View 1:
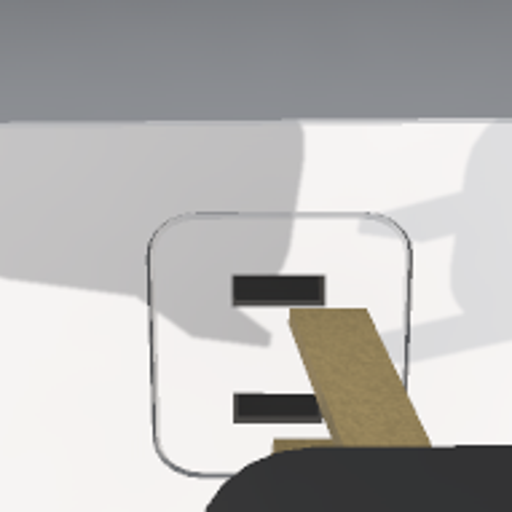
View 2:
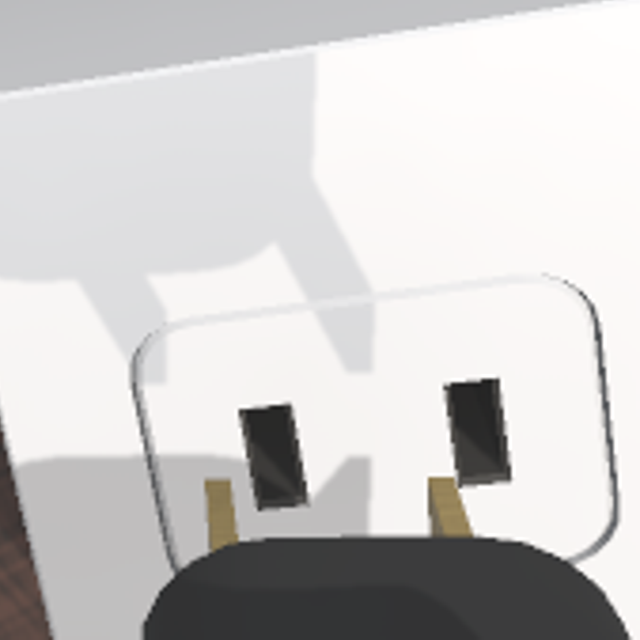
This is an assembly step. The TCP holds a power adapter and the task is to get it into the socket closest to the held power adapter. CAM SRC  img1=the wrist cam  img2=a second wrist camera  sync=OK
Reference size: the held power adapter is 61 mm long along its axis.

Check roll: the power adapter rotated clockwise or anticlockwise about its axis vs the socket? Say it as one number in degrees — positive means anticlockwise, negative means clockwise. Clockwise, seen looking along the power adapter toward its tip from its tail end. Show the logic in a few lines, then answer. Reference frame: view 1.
Across its tip, its midline runs from (279,379) to (354,378)
Matched to the socket, that would run from (279,382) to (354,375)
So it's rolled about 6° clockwise
Answer: -6
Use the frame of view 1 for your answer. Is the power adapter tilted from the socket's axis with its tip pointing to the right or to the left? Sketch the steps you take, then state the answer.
Tip at (316,378)
10 mm back along its center line: (351,468)
If it were straight, that would be at (331,470)
The difference has a component of 19.7 px to the right
At about 13.45 px/mm, that's 19.7 / 13.45 = 1.5 mm
Its tail end leans asin(1.5 / 10) = 9° that way, so its tip points to the left
Answer: Left
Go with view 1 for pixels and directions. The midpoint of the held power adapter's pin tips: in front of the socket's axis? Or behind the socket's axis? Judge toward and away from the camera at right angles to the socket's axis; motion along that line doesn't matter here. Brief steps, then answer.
View 1: tip at (316,378), socket at (278,350)
View 2: tip at (329,522), socket at (375,445)
Let g be the gap along the axis, d the offset away from view 1's camera, and s the offset to the right in view 1
s ≈ 2.9 mm
In view 1 it looks 2.4 mm out along the axis: 0.63 g + 0.78 d - 0.01 s = 2.4
In view 2 it looks -3.7 mm across the axis (right is positive): 1.0 d - 0.04 s = -3.7
Solving: g = 8.3 mm, d = -3.6 mm
Answer: In front
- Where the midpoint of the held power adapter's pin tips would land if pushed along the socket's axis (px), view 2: (307,422)
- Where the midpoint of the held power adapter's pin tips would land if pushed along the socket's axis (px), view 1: (306,313)
